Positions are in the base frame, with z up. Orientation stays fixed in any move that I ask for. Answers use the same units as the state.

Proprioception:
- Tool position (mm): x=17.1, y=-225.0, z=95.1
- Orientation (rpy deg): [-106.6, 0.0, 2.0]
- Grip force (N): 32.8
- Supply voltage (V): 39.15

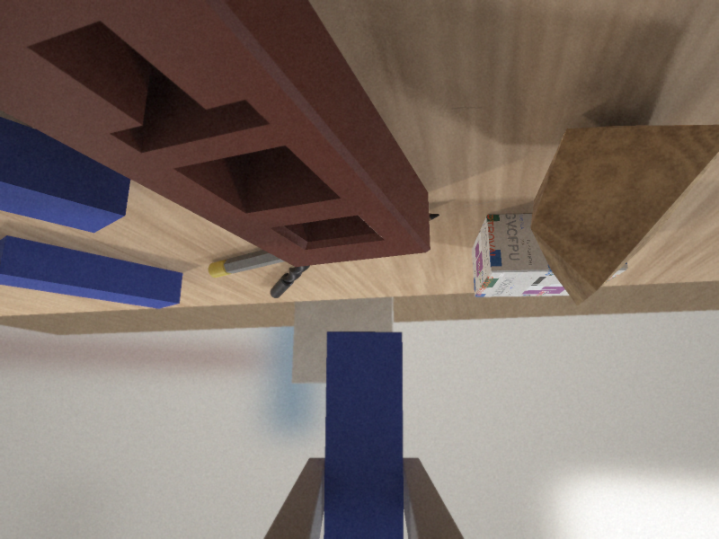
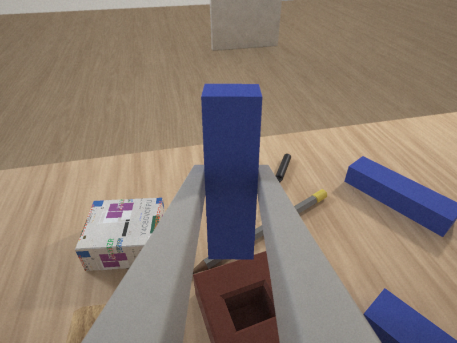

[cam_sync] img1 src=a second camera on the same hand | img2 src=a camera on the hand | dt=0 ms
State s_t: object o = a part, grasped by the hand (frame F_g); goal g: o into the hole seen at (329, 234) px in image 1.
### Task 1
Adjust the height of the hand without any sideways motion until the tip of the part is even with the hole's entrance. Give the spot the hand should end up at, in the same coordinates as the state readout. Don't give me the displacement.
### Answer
x=17.1, y=-225.0, z=67.4

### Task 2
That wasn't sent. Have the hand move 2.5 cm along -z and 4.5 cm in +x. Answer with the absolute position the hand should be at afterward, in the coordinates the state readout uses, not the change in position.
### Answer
x=62.1, y=-225.0, z=70.1
